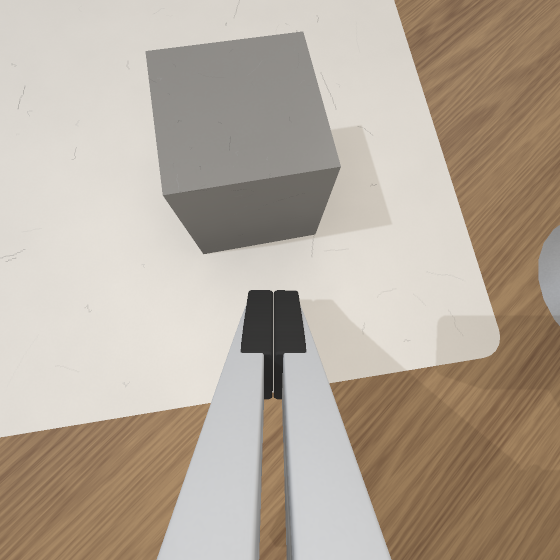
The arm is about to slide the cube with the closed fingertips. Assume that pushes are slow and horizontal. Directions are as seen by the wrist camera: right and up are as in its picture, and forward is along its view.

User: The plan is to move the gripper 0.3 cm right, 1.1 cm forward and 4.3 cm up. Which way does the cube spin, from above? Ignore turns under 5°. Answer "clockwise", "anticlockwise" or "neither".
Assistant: anticlockwise
